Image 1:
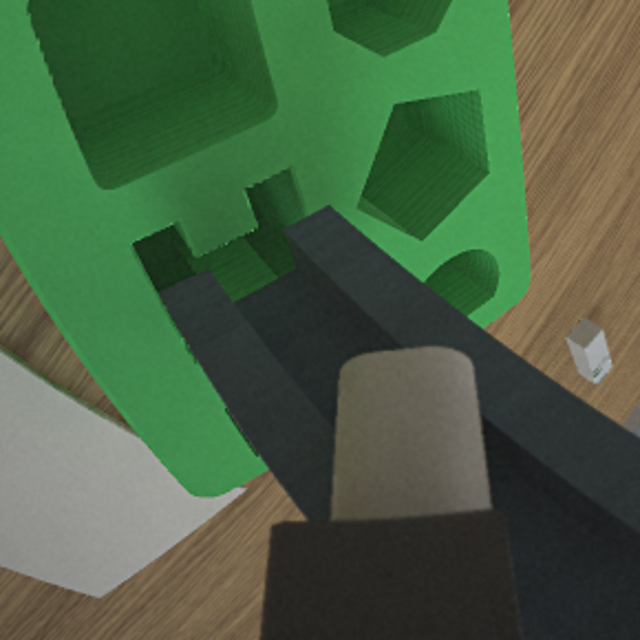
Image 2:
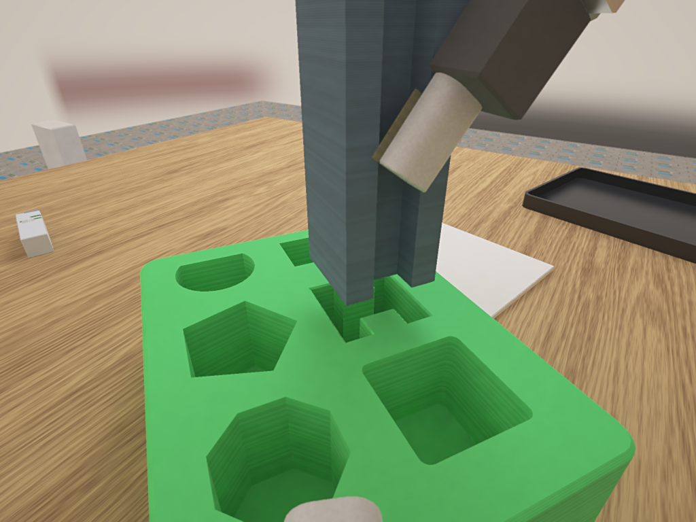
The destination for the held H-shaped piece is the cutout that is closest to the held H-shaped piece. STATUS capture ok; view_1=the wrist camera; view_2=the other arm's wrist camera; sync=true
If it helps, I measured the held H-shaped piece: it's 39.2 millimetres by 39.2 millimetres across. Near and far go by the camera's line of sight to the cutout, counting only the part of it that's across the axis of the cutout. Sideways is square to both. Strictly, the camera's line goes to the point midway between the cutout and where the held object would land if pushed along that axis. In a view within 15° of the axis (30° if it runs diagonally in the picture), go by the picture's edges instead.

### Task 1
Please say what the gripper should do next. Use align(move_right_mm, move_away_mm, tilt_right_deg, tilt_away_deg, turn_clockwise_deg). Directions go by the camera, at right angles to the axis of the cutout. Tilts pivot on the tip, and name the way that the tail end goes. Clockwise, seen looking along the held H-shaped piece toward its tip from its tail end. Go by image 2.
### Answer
align(0.0, 0.0, 0, 0, 0)
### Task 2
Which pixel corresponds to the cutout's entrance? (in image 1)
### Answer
[240, 271]
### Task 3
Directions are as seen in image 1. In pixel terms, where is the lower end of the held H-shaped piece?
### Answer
[270, 310]
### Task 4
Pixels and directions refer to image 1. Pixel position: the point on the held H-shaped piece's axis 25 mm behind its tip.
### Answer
[332, 382]
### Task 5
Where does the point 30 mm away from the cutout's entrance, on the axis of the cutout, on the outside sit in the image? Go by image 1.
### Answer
[303, 348]
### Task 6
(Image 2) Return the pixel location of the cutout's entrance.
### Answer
[367, 301]
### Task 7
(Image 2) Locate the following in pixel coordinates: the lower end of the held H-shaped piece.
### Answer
[369, 270]
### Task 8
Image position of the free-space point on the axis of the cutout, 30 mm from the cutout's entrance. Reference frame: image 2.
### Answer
[370, 241]
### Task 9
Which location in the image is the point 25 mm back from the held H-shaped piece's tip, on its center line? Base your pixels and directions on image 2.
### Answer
[370, 217]
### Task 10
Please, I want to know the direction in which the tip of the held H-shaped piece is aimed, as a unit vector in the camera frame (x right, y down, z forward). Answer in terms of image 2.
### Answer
[0.00, 0.86, 0.51]
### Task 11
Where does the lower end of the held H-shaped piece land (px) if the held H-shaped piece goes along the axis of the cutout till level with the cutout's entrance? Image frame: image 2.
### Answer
[367, 301]
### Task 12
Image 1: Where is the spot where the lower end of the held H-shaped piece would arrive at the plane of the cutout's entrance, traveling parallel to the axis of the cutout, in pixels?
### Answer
[240, 271]
